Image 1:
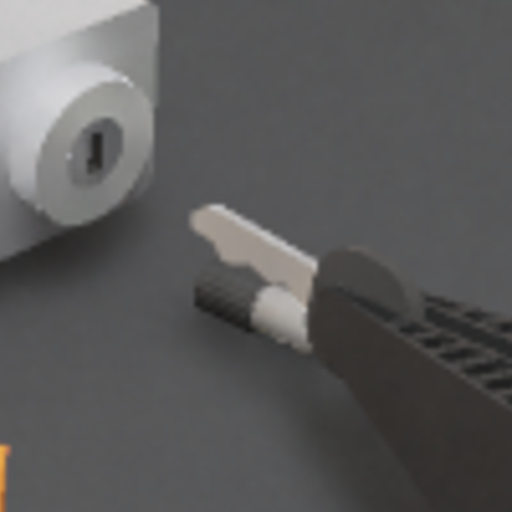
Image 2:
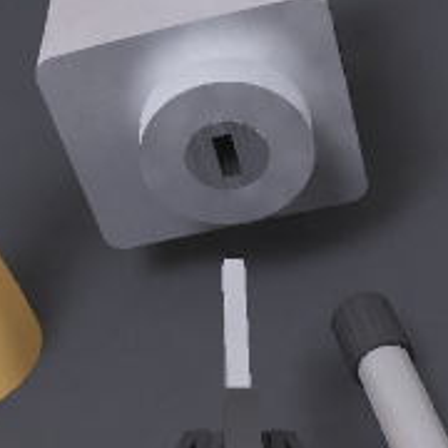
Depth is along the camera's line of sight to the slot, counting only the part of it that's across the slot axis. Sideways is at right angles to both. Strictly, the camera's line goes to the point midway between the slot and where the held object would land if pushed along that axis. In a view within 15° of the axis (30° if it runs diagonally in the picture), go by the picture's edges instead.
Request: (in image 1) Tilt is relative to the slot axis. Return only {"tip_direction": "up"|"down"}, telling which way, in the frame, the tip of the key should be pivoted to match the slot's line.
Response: {"tip_direction": "up"}
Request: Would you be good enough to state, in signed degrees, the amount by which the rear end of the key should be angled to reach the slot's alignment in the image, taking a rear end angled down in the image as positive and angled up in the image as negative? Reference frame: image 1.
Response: +2°
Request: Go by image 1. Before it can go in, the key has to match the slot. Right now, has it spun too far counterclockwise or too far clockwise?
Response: clockwise
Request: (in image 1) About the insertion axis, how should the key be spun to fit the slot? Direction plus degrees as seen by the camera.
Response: CCW 16°
